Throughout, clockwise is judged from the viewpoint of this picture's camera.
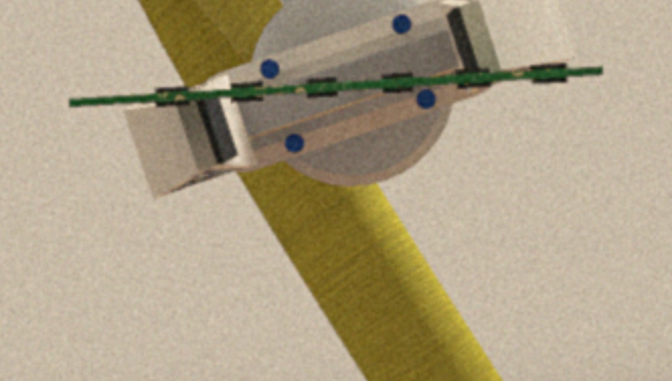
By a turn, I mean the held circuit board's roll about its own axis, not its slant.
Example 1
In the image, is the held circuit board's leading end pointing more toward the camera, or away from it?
Toward
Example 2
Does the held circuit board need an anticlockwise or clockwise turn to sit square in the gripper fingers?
Anticlockwise
